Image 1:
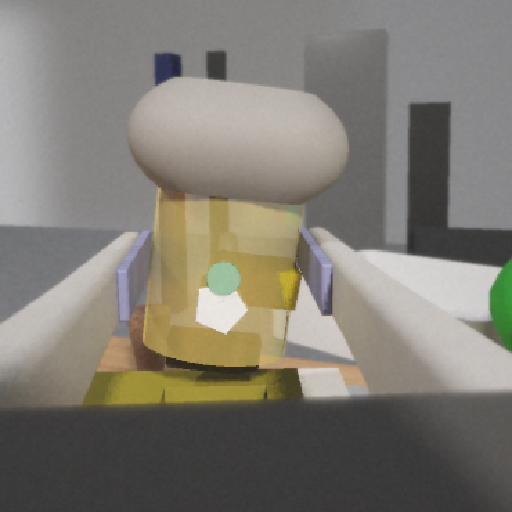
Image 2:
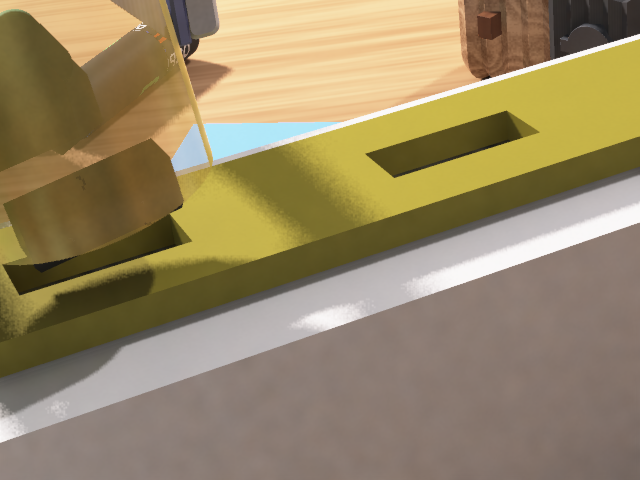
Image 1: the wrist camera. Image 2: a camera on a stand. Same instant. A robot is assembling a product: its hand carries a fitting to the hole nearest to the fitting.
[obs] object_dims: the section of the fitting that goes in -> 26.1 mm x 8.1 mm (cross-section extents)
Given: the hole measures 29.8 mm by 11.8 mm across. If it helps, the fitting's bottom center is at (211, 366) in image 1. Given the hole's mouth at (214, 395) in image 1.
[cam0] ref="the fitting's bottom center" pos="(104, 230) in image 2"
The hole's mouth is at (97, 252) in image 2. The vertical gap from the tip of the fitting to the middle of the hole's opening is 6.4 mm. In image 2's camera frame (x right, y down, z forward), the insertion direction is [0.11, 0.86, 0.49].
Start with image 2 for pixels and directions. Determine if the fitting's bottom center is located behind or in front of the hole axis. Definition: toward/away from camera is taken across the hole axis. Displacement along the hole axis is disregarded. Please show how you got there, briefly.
Image 2: bottom at (104, 230), hole at (97, 252)
Image 1: bottom at (211, 366), hole at (214, 395)
Let g be the gap along the axis, d the offset away from image 2's camera, and s the offset to the right in image 2
s ≈ 2.0 mm
In image 2 it looks 3.4 mm out along the axis: 0.88 g + 0.48 d = 3.4
In image 1 it looks 7.9 mm out along the axis: 0.9 g - 0.41 d + 0.11 s = 7.9
Solving: g = 6.4 mm, d = -4.7 mm
Answer: in front

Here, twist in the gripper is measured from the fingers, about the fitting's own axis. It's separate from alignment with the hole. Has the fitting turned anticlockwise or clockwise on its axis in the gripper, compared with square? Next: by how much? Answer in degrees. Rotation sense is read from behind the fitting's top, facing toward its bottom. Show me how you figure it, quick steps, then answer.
Across its bottom, its midline runs from (34, 262) to (173, 198)
Square in the fingers, that would run from (34, 262) to (173, 198)
So it's rolled about 0°
Answer: 0°

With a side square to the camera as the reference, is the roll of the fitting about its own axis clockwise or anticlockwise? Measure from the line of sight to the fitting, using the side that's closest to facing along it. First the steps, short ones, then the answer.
Across its bottom, its midline runs from (34, 262) to (173, 198)
Square to the camera, that would run from (31, 256) to (177, 204)
So it's rolled about 10° anticlockwise
Answer: anticlockwise

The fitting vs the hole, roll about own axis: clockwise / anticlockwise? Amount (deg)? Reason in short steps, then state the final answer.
Across its bottom, its midline runs from (34, 262) to (173, 198)
Matched to the hole, that would run from (33, 261) to (174, 199)
So it's rolled about 2° anticlockwise
Answer: anticlockwise, 2°

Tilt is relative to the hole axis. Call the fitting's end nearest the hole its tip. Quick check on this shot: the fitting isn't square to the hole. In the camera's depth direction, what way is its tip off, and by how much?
Away from the camera, 3°

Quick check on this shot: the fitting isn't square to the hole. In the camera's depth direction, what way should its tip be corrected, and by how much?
Toward the camera, 3°

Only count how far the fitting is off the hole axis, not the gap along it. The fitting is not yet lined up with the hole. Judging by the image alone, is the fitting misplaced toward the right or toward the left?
Toward the right

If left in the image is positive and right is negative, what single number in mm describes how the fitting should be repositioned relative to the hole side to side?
+2.0 mm

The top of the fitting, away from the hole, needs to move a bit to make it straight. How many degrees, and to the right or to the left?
7° to the right

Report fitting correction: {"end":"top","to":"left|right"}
{"end":"top","to":"right"}

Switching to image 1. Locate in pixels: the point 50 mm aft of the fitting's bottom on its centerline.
(231, 195)

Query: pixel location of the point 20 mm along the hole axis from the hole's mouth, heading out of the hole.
(213, 326)

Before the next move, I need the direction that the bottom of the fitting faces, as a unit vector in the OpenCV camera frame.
[-0.12, 0.99, 0.08]

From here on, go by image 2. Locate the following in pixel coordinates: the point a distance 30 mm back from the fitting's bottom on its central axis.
(45, 68)

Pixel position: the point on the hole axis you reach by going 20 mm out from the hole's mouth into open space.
(74, 145)

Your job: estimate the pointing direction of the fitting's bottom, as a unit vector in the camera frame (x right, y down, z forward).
[0.22, 0.81, 0.54]

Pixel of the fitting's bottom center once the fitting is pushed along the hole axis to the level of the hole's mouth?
(111, 263)

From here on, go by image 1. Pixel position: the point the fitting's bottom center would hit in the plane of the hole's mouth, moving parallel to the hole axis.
(212, 387)

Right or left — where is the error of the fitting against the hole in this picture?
Left

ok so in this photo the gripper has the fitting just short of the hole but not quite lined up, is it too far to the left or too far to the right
too far to the left
